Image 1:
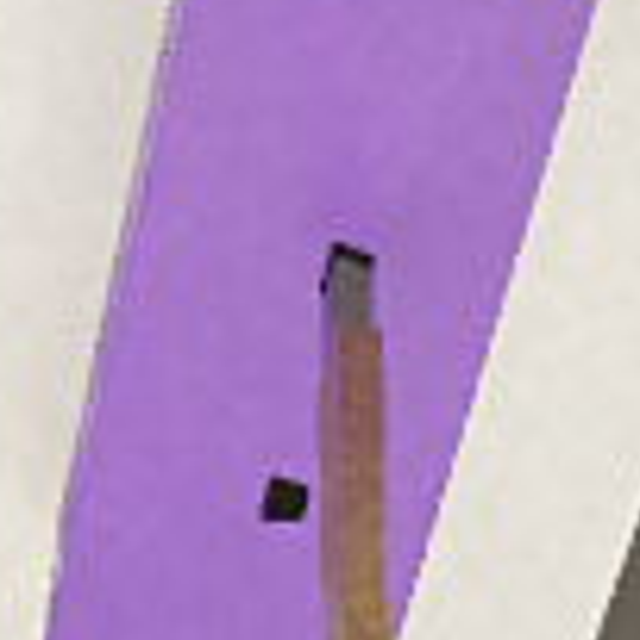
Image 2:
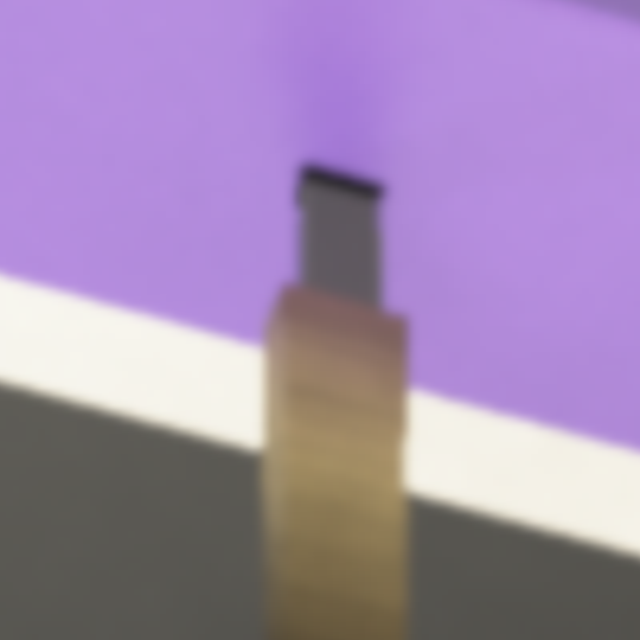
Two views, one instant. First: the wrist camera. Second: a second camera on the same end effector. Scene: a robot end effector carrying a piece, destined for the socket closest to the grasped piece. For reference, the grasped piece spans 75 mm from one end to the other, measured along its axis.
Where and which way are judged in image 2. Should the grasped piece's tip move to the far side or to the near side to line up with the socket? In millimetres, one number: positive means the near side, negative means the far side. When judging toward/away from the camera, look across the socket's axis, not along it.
0
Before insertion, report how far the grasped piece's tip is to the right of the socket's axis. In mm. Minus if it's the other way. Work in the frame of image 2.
0
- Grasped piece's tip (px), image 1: (348, 282)
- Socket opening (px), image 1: (348, 271)
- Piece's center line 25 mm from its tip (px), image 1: (353, 556)
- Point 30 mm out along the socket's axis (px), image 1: (354, 607)
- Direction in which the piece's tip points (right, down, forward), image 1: [0.00, -0.48, 0.88]
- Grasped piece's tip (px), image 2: (335, 210)
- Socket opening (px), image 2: (335, 196)
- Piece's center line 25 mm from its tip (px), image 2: (335, 583)
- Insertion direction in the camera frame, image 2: [0.00, -0.48, 0.88]
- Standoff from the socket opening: 1 mm
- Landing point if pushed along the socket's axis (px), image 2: (335, 196)
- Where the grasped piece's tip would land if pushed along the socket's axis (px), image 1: (348, 271)
